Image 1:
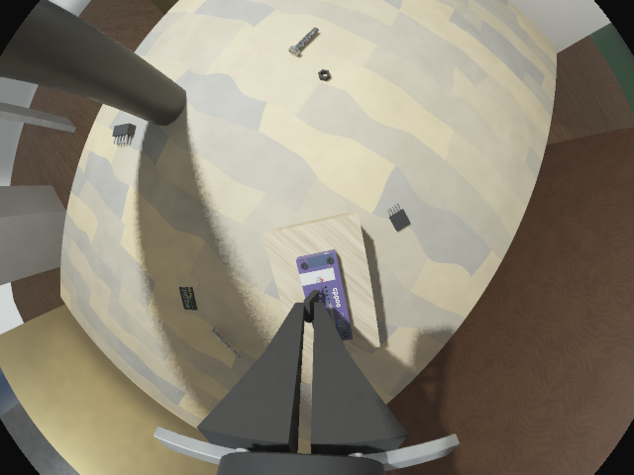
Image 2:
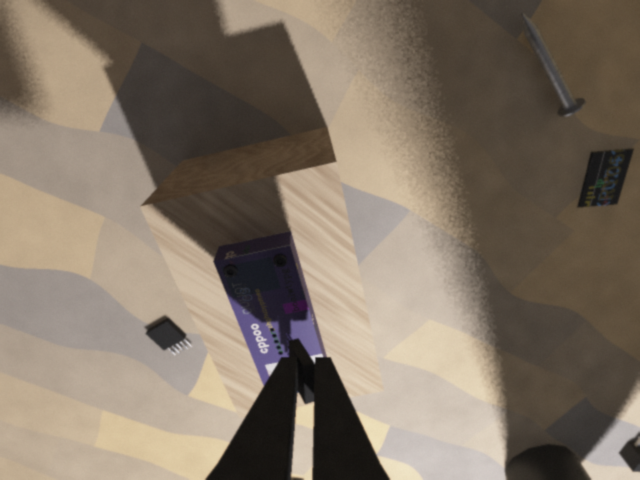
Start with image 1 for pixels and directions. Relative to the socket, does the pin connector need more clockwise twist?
No.
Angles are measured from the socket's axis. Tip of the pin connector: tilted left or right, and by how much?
Right by 21°
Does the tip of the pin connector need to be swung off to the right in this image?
No.
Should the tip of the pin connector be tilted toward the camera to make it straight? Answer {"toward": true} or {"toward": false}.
{"toward": false}
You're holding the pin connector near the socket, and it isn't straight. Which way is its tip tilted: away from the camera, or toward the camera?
toward
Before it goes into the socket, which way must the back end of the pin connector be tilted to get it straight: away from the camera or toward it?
The back end must be tilted 8° toward the camera.
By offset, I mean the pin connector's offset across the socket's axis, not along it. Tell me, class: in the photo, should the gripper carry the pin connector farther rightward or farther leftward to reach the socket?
It should carry it farther rightward.
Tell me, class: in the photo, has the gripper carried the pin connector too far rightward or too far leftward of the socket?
It has carried it too far leftward.
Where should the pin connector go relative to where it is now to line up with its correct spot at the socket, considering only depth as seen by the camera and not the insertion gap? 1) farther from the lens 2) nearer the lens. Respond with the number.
1
